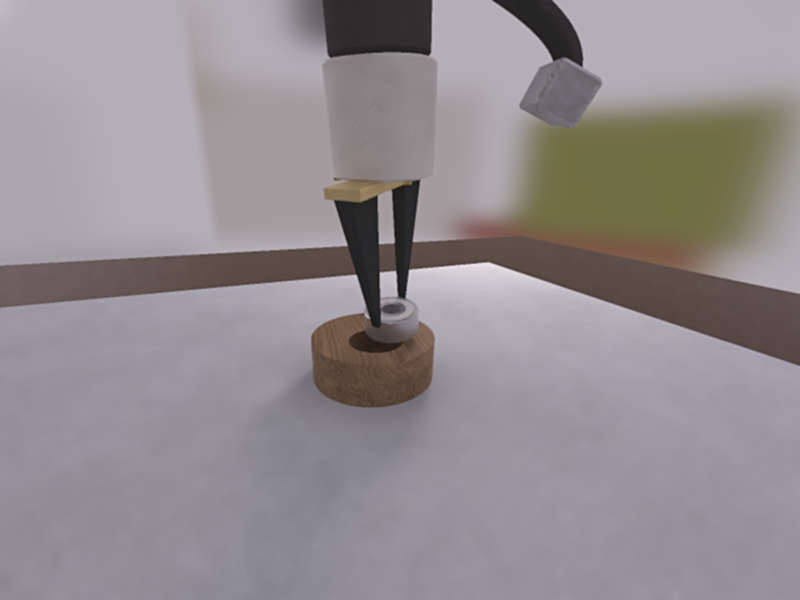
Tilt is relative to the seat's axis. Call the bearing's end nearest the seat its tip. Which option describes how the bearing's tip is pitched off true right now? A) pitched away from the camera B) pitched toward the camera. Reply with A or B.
A

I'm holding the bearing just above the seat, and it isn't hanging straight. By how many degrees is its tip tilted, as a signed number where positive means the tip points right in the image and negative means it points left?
3°

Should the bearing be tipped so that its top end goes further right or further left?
right

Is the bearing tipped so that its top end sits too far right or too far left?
left

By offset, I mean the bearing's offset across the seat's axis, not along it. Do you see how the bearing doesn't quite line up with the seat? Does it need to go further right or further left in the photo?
It needs to go further left.

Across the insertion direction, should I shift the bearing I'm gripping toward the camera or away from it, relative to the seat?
I should shift it toward the camera.

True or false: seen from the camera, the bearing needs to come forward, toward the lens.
True

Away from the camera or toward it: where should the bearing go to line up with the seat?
Toward it
